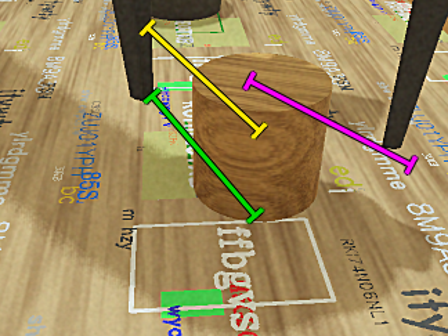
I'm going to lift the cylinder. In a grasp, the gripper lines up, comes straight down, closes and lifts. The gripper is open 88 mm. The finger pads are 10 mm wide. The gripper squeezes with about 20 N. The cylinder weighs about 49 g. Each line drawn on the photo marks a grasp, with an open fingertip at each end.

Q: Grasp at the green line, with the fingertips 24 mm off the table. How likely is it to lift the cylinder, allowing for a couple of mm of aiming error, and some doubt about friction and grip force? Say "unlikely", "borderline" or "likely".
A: unlikely
